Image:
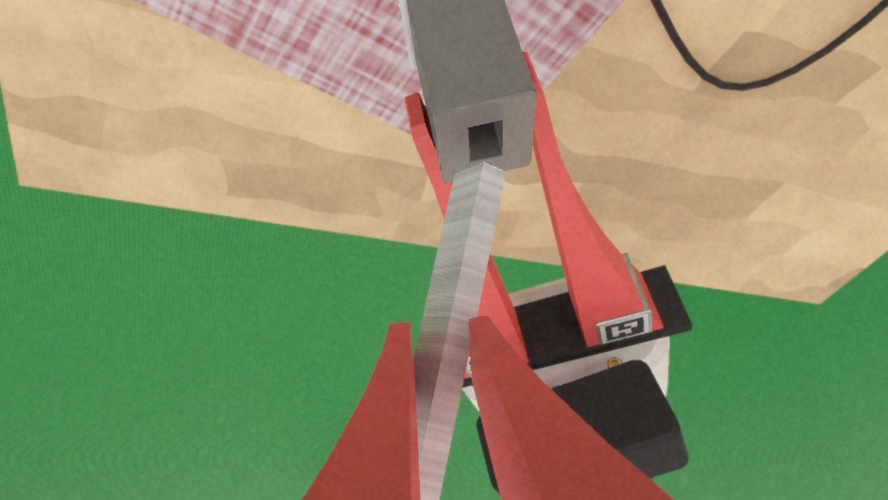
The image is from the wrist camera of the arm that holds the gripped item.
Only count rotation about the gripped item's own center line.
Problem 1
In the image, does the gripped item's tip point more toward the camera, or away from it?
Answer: Away
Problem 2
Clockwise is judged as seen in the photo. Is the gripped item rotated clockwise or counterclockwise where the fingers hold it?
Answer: Clockwise
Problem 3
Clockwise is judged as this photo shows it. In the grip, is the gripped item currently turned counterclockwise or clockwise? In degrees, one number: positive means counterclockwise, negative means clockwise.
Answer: -31
